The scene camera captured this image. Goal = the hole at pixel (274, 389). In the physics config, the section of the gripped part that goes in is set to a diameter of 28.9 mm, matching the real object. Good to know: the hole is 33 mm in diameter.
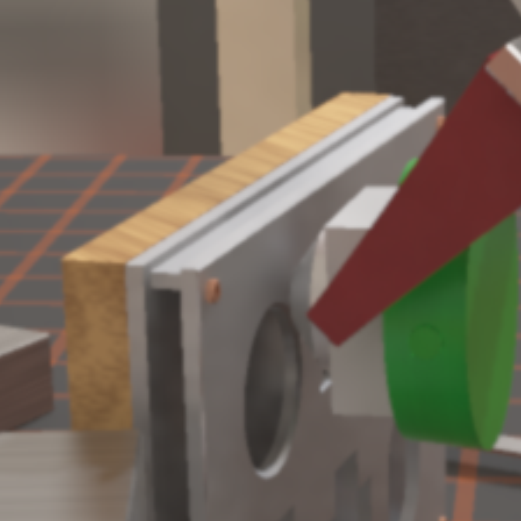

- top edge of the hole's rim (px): [280, 306]
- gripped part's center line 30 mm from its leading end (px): [446, 300]
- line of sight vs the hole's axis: 71°
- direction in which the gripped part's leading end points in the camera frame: [-0.98, -0.03, 0.21]
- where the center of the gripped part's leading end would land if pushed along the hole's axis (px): [284, 295]

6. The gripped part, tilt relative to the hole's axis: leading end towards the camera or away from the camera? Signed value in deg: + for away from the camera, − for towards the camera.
-3

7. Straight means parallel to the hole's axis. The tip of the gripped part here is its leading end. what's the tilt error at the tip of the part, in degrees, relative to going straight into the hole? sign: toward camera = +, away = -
+3°

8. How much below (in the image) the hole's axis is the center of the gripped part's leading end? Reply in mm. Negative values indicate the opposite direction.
-18.8

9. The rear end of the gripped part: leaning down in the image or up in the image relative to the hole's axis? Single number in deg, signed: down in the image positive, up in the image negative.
-2

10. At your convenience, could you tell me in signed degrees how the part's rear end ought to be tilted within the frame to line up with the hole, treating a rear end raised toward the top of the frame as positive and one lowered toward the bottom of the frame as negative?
-2°

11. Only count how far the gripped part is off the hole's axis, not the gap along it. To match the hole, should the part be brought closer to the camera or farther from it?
Closer

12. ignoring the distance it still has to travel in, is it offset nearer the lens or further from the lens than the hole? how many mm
further from the lens, 2.2 mm
